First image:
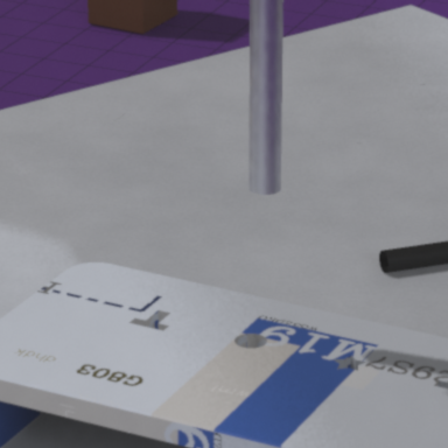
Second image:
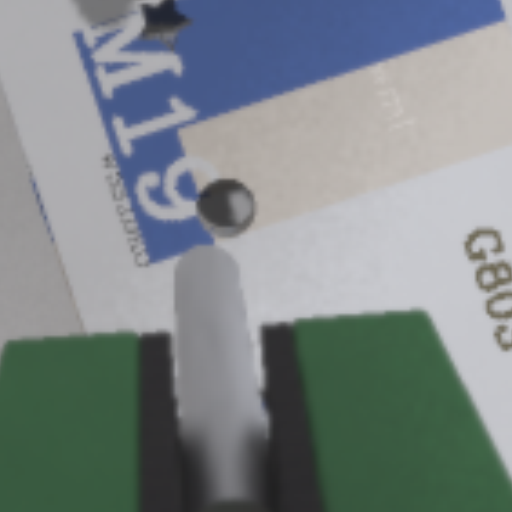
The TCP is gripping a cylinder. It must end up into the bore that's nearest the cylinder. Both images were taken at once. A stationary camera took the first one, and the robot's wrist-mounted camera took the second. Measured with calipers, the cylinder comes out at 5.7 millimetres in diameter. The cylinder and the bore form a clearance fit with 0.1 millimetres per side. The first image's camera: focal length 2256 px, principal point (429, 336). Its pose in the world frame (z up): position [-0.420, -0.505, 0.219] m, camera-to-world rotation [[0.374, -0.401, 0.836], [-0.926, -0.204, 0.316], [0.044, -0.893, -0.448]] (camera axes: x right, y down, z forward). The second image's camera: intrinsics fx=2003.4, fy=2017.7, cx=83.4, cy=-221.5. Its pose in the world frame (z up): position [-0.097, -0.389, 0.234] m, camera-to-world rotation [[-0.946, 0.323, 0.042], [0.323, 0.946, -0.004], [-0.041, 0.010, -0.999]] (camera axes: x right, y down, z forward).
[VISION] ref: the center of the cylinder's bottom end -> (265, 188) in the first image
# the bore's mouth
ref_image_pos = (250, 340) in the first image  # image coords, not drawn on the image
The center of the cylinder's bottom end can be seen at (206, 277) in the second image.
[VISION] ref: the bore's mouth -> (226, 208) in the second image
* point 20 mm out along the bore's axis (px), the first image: (251, 241)
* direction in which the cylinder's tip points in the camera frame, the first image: [-0.04, 0.89, 0.45]
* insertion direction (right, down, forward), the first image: [-0.04, 0.89, 0.45]
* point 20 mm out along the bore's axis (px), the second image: (232, 257)
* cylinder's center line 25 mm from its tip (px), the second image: (215, 365)
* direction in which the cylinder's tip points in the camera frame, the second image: [0.03, -0.01, 1.00]
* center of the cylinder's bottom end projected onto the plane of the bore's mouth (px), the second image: (201, 201)
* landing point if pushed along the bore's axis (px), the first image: (263, 337)

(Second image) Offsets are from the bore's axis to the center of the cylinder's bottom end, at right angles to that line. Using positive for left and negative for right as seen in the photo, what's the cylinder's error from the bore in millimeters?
+3 mm

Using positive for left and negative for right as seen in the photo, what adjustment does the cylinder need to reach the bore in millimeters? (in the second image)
-3 mm

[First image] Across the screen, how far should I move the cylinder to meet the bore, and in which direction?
2 mm to the left

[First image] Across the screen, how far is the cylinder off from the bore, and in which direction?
2 mm to the right
